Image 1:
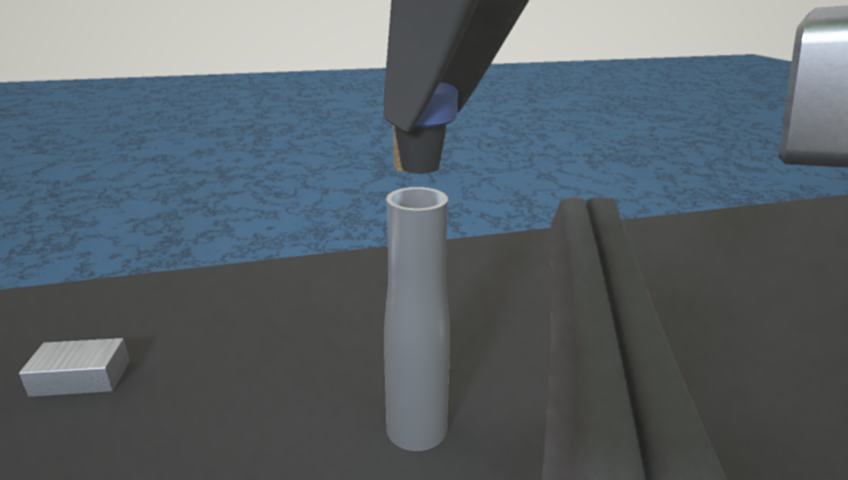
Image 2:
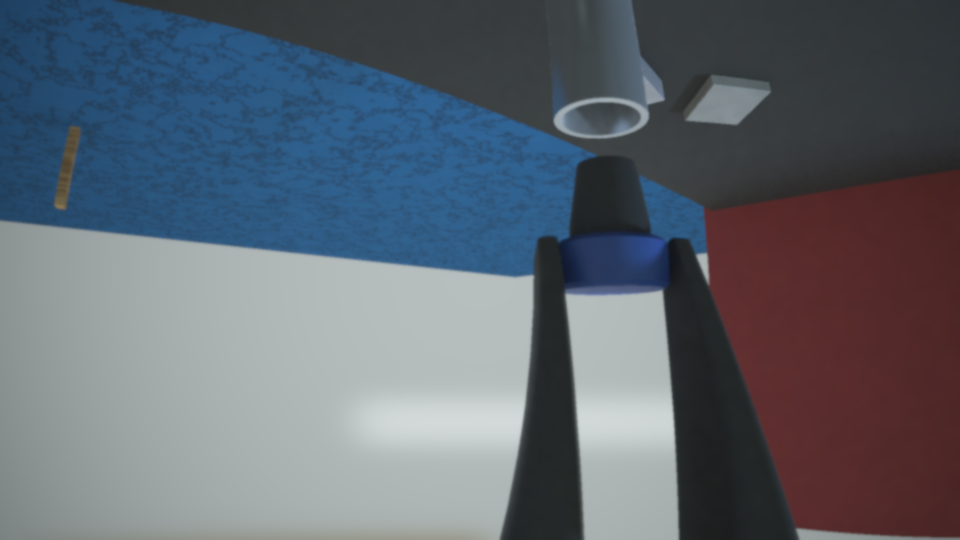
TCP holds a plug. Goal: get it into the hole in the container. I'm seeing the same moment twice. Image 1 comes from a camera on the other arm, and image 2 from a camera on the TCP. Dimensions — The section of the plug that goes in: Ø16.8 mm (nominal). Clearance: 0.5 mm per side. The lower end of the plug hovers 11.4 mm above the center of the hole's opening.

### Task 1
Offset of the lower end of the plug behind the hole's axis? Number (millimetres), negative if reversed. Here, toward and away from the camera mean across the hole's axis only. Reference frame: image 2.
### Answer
-1.2
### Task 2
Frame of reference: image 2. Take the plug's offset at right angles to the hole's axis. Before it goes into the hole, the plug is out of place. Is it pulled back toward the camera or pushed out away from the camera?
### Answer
Pulled back
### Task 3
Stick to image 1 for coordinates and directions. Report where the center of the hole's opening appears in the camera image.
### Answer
(417, 198)
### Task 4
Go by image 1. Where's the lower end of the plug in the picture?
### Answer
(420, 167)
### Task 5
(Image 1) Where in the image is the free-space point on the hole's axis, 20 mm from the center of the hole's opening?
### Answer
(417, 141)
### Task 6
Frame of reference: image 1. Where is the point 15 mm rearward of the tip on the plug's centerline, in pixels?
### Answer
(420, 123)
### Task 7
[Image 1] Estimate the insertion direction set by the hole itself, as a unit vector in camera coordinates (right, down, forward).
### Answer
[-0.01, 0.90, 0.44]
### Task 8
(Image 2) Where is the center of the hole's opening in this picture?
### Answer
(601, 119)
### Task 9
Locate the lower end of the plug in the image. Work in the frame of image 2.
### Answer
(606, 166)
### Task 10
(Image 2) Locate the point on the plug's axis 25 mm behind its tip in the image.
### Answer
(612, 284)
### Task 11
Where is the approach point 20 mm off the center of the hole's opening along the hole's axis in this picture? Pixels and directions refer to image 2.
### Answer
(607, 206)
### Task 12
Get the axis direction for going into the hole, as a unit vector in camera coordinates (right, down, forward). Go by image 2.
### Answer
[0.00, -0.99, 0.13]
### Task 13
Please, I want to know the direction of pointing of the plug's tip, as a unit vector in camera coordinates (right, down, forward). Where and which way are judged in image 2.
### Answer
[0.00, -0.99, 0.13]
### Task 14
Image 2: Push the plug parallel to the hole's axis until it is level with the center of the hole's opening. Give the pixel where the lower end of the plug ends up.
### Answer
(602, 117)
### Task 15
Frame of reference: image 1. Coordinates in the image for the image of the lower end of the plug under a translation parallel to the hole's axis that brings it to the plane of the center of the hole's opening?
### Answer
(420, 198)
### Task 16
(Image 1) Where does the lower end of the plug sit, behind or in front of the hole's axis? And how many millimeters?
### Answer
in front, 0.6 mm
